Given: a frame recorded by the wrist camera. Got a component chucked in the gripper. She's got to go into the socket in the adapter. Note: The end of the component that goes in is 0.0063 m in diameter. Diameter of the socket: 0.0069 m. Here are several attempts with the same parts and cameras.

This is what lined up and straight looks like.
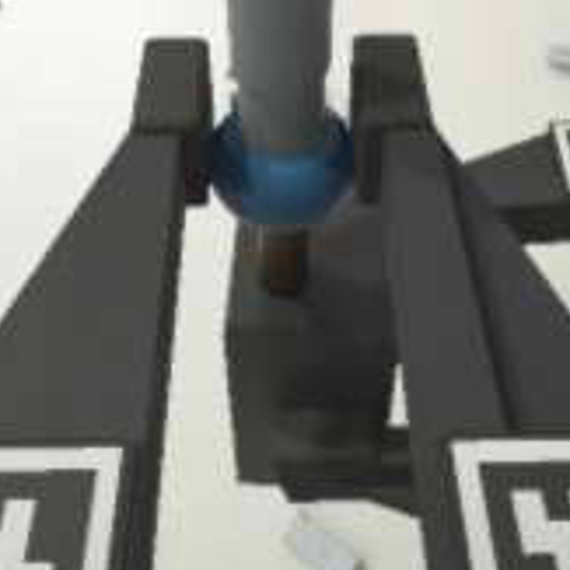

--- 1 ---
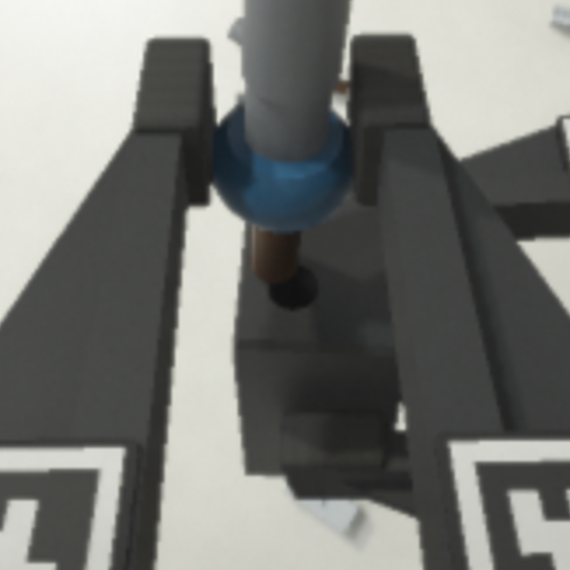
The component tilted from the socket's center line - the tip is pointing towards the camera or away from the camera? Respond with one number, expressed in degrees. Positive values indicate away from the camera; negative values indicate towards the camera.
0
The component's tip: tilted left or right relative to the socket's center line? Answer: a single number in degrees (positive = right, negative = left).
-4

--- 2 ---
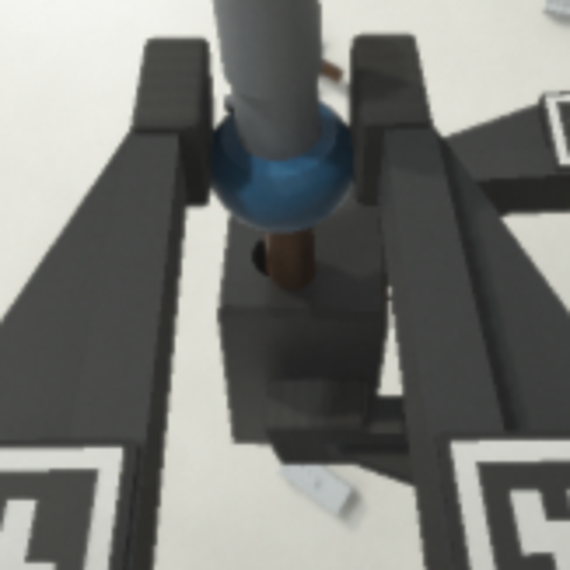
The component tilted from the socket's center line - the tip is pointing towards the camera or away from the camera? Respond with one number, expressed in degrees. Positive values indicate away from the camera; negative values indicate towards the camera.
-3
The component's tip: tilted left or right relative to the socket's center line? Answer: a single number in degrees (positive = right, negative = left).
3

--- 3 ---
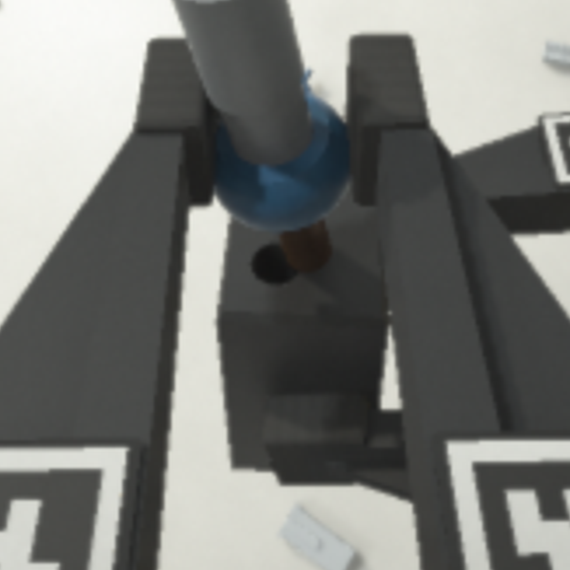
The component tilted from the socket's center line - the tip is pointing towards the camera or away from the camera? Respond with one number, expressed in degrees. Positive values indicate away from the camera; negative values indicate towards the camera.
8
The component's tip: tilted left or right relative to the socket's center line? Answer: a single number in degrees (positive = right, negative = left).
9
